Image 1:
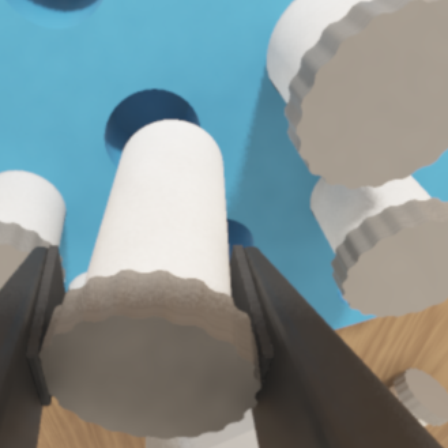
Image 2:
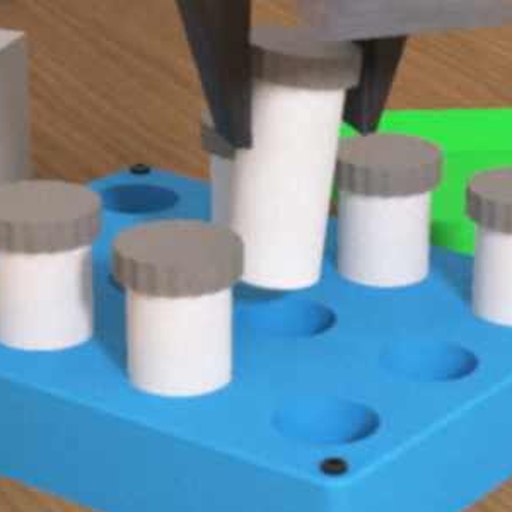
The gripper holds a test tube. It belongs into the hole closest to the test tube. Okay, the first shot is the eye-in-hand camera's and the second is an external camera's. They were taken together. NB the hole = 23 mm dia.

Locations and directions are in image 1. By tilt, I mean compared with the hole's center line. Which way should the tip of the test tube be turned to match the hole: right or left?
Left

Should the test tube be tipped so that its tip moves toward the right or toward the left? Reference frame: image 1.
Its tip should move toward the left.

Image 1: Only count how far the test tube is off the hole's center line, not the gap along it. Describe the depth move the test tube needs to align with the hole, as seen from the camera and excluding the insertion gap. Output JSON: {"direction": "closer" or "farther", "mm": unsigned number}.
{"direction": "closer", "mm": 2.1}

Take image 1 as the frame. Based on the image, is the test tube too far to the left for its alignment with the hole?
No
